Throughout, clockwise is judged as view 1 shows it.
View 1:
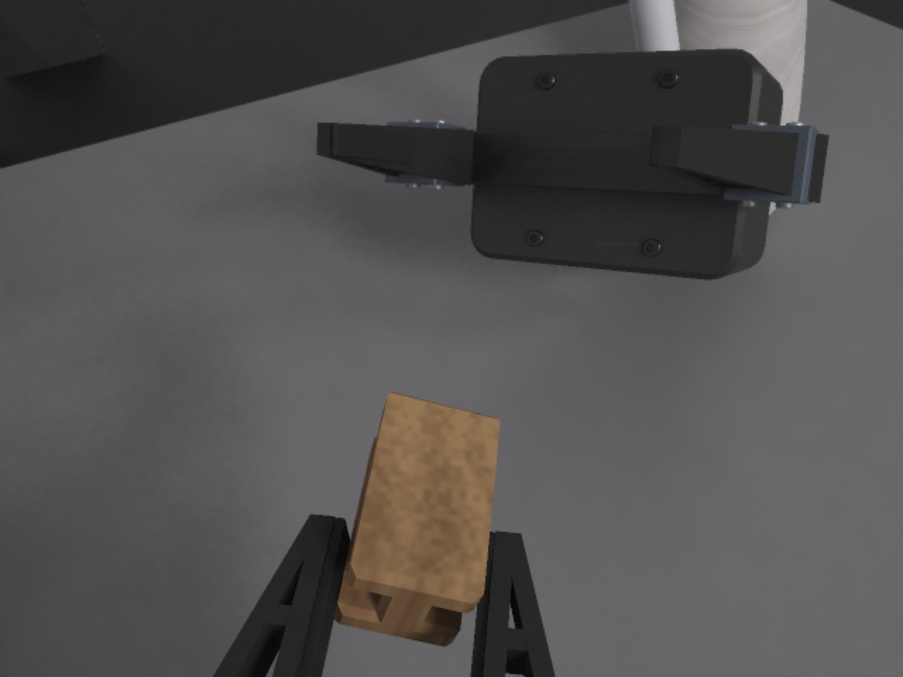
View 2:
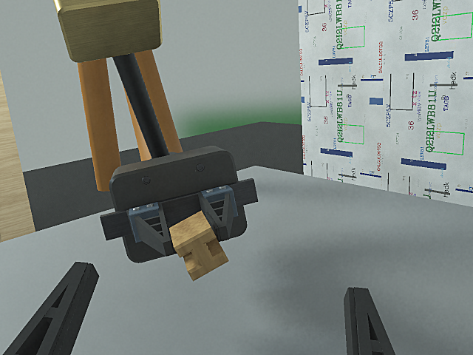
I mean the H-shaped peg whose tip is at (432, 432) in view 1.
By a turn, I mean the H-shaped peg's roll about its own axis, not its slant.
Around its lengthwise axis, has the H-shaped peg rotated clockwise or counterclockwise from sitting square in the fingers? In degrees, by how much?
Clockwise, 15 degrees
